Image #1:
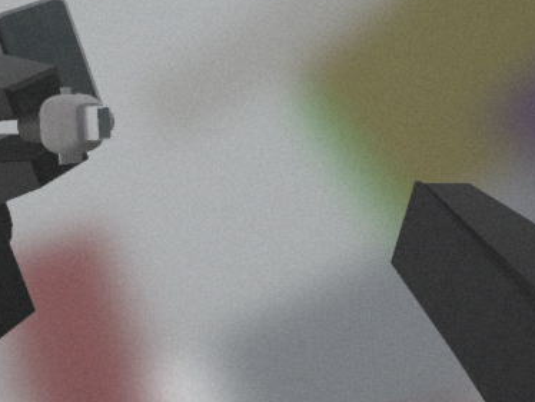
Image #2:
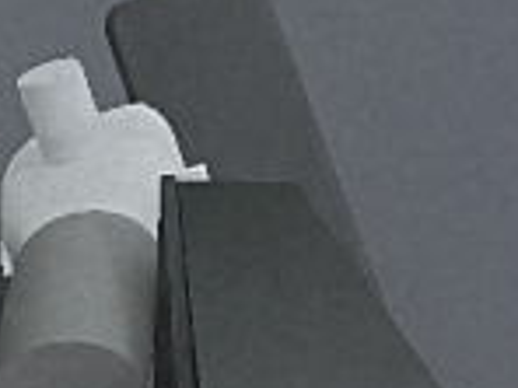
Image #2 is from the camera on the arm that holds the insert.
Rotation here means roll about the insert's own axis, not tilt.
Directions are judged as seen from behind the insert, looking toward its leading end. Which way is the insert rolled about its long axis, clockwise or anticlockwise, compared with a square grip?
Anticlockwise

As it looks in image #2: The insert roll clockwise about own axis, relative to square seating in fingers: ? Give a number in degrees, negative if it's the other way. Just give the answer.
-19

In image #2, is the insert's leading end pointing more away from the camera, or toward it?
Away
